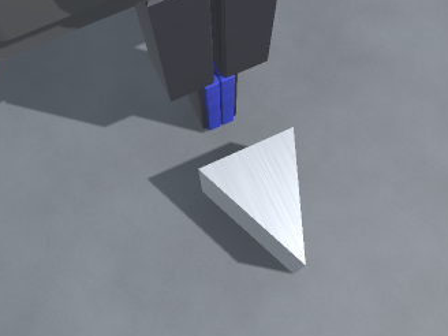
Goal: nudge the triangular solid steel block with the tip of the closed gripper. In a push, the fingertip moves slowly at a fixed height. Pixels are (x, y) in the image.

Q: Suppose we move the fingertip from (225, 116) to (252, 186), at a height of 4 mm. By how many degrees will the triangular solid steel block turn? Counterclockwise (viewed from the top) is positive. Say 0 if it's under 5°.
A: 0
